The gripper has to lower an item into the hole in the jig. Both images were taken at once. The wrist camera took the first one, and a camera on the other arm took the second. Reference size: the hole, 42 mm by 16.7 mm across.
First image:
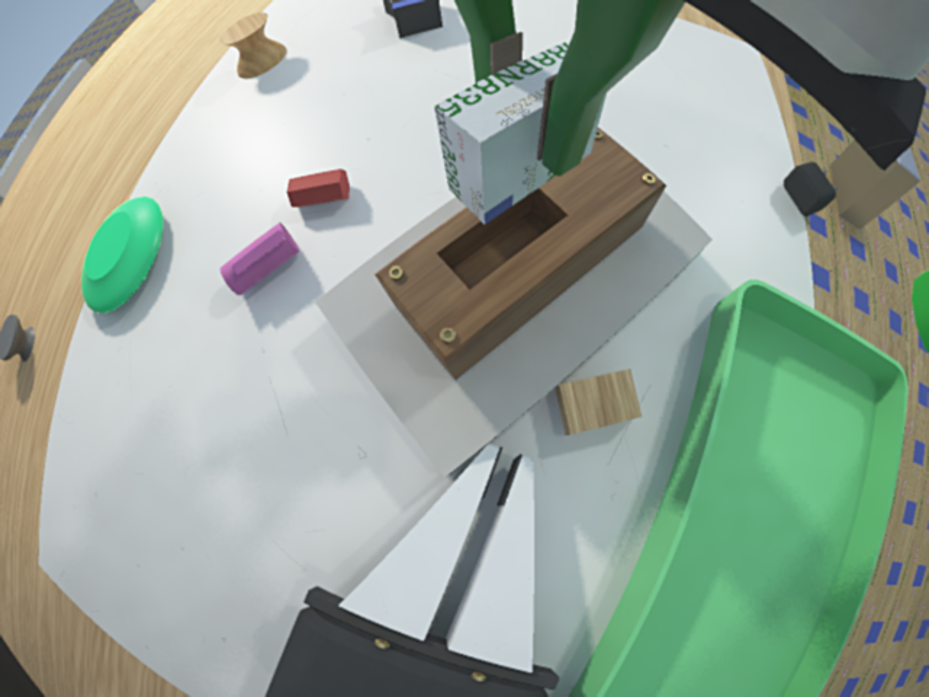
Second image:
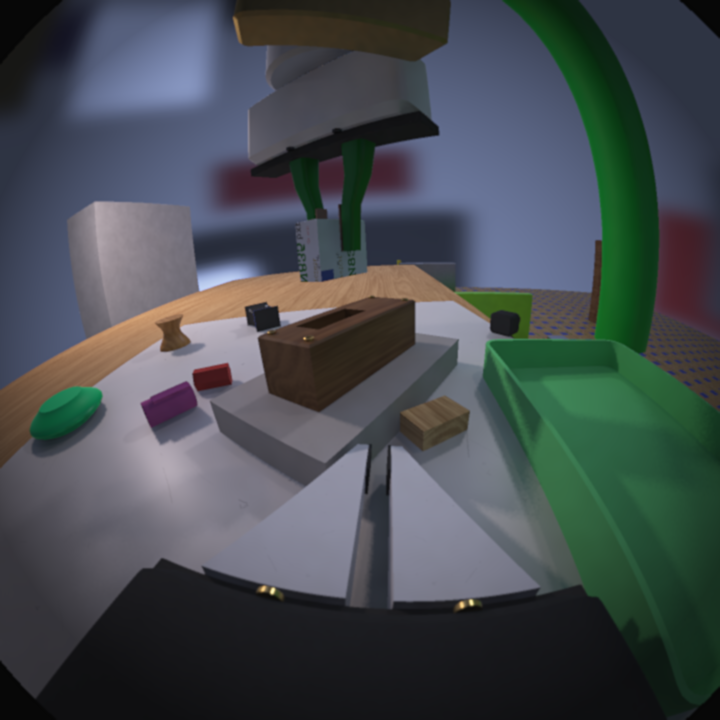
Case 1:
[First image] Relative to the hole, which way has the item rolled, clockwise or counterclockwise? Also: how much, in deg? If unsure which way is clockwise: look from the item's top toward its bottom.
0°
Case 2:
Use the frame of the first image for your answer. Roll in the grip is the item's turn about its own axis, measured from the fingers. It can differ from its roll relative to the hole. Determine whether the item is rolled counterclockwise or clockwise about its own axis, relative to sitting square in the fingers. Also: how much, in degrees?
0°
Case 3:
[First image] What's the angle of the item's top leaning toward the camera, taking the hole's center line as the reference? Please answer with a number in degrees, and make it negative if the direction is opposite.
0
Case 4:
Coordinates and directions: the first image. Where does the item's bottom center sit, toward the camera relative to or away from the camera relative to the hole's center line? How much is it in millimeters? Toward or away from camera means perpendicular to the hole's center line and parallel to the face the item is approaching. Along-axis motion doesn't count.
Away, 9.2 mm
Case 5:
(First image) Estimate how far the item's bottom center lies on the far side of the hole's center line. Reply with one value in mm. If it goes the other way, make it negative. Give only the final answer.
9.2
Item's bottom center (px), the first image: [522, 169]
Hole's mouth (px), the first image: [504, 232]
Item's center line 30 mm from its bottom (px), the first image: [528, 90]
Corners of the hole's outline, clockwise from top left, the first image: [436, 253], [534, 183], [568, 215], [469, 290]
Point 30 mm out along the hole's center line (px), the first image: [506, 175]
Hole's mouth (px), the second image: [333, 317]
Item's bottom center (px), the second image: [336, 276]
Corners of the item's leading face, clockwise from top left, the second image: [300, 282], [347, 272], [367, 272], [321, 282]
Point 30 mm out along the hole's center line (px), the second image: [328, 263]
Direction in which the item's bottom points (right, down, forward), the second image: [0.05, 0.92, 0.39]
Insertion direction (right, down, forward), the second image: [0.05, 0.92, 0.39]
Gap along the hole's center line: 21.7 mm
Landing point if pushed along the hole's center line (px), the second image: [339, 313]
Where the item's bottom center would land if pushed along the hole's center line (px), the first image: [519, 210]
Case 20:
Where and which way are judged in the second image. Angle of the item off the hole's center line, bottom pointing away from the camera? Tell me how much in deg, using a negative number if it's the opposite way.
0
